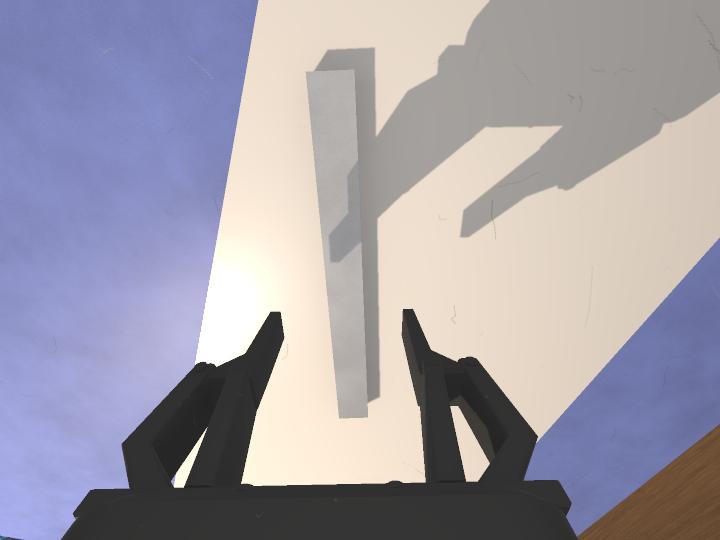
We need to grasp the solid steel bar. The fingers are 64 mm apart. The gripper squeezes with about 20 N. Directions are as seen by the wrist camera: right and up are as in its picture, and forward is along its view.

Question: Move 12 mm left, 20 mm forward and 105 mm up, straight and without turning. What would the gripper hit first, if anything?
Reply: The table

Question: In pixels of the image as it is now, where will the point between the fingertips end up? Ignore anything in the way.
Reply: [324, 144]
